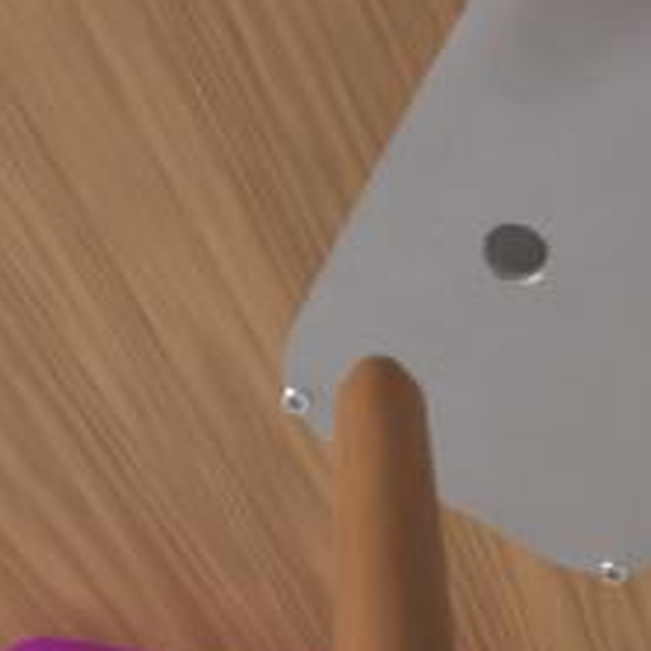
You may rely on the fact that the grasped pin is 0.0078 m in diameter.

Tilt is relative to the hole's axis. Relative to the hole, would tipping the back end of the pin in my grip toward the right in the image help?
No
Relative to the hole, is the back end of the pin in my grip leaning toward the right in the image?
Yes
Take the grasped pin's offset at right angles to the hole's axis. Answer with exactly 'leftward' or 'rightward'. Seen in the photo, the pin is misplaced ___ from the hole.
leftward
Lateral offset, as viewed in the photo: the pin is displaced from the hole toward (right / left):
Left
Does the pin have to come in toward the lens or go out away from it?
out
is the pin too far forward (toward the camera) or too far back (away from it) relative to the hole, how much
too far forward, 8.0 mm
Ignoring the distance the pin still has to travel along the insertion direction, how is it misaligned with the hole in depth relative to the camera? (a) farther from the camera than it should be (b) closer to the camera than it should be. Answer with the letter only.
b
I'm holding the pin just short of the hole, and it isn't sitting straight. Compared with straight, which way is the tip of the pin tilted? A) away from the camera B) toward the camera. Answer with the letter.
A
